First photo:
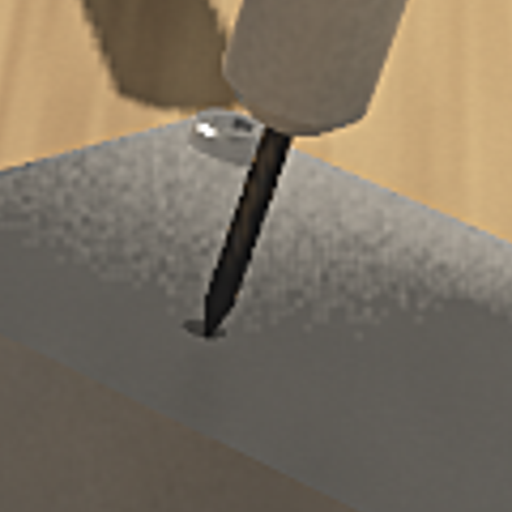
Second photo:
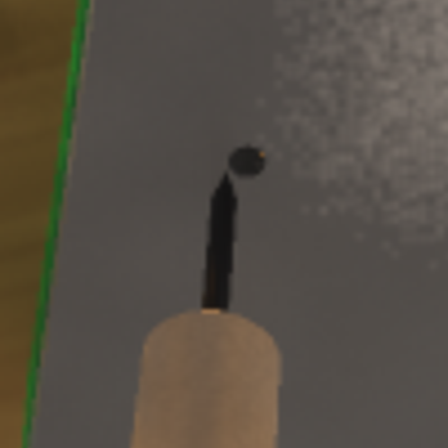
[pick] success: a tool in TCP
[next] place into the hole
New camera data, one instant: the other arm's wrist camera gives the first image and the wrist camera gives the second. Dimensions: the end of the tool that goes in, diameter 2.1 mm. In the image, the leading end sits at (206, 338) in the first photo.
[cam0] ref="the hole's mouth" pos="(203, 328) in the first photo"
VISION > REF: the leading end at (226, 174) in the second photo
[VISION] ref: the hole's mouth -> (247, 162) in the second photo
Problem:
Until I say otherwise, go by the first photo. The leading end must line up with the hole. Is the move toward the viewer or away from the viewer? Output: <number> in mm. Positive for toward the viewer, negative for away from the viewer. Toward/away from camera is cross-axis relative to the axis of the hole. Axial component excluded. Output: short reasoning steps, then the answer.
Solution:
The first photo: leading end at (206, 338), hole at (203, 328)
The second photo: leading end at (226, 174), hole at (247, 162)
Let g be the gap along the axis, d the offset away from the first photo's camera, and s the offset to the right in the first photo
s ≈ 0.3 mm
In the first photo it looks -0.6 mm out along the axis: 0.92 g + 0.38 d = -0.6
In the second photo it looks -1.7 mm across the axis (right is positive): 0.95 d + 0.33 s = -1.7
Solving: g = 0.1 mm, d = -1.9 mm
Answer: -1.9

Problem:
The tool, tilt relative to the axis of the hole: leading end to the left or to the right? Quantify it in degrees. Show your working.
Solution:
Leading end at (206, 338)
20 mm back along its center line: (295, 83)
If it were straight, that would be at (268, 61)
The difference has a component of 30.8 px to the right
At about 15.42 px/mm, that's 30.8 / 15.42 = 2.0 mm
Its rear end leans asin(2.0 / 20) = 6° that way, so its leading end points to the left
Answer: 6 degrees left

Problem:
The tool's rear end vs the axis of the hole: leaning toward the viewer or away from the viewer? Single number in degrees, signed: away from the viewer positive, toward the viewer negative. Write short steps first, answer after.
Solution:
If it were straight, the tool would be seen about 67° from end-on
It's seen about 60° from end-on
Its rear end leans 67 - 60 = 7° toward the viewer, so its leading end points away from the viewer
Answer: -7
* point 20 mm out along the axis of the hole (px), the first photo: (265, 54)
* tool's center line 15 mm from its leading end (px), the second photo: (215, 310)
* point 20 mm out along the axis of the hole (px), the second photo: (255, 319)
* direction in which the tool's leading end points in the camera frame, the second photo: [0.07, -0.59, 0.80]
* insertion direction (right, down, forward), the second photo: [0.00, -0.47, 0.88]
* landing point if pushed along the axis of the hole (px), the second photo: (226, 172)
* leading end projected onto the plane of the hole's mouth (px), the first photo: (206, 340)

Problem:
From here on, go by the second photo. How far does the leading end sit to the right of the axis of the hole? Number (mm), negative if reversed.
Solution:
-1.7
